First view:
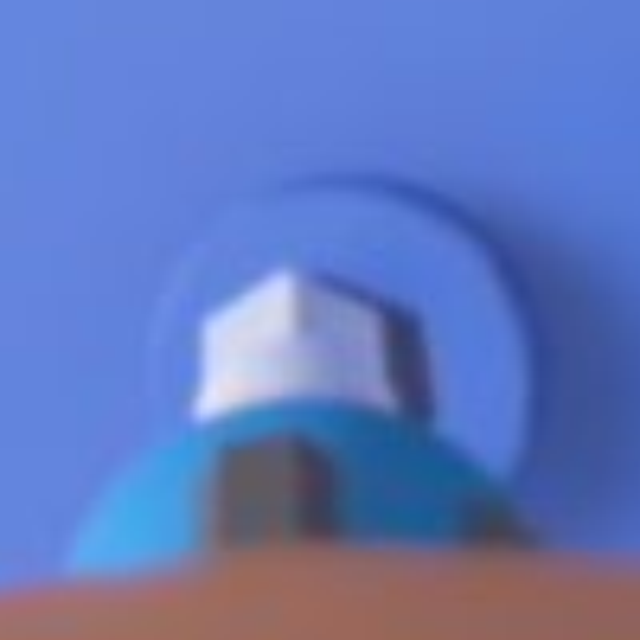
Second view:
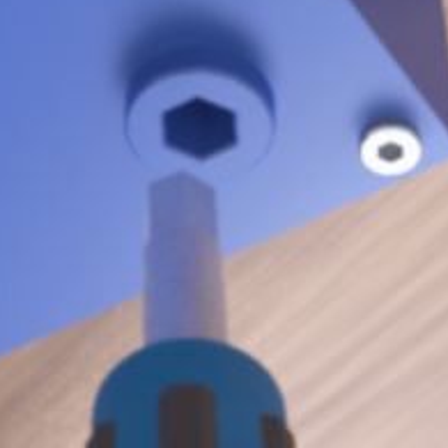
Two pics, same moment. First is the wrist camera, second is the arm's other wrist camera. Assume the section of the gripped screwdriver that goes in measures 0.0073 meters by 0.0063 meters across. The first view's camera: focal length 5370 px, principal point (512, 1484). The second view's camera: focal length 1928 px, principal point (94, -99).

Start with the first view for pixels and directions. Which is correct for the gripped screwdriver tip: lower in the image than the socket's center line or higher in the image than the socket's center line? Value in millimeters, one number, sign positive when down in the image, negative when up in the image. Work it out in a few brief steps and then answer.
Leading end at (294, 365), socket at (340, 383)
Gap along the axis ≈ 9.2 mm
Pushed straight in, it lands at (334, 335)
Its miss has a component of 48.5 px up in the image
Scale that way ≈ 26.43 px/mm
Offset = 48.5 / 26.43 = 1.8 mm
Answer: -1.8

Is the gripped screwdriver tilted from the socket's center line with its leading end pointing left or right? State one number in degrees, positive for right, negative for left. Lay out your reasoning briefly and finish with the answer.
Leading end at (294, 365)
20 mm back along its center line: (301, 518)
If it were straight, that would be at (194, 440)
The difference has a component of 103.1 px right
At about 29.62 px/mm, that's 103.1 / 29.62 = 3.5 mm
Its tail end leans asin(3.5 / 20) = 10° that way, so its leading end points left
Answer: -10

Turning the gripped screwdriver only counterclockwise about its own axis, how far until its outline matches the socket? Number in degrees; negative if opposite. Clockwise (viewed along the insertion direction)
8

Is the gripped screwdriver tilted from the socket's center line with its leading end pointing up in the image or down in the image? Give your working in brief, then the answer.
Leading end at (294, 365)
20 mm back along its center line: (301, 518)
If it were straight, that would be at (194, 440)
The difference has a component of 78.9 px down in the image
At about 30.24 px/mm, that's 78.9 / 30.24 = 2.6 mm
Its tail end leans asin(2.6 / 20) = 7° that way, so its leading end points up in the image
Answer: Up
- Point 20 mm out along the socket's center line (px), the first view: (249, 456)
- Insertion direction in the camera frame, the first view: [0.13, -0.32, 0.94]
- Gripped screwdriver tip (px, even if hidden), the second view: (180, 200)
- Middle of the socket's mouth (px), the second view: (199, 129)
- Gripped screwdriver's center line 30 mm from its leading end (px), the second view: (187, 392)
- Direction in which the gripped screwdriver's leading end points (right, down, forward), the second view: [0.02, -0.38, 0.93]
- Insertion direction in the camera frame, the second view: [0.07, -0.57, 0.82]
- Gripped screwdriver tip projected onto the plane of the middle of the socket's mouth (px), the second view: (182, 135)

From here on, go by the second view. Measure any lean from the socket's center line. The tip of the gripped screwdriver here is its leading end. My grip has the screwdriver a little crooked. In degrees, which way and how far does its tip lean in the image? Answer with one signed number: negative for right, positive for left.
3°
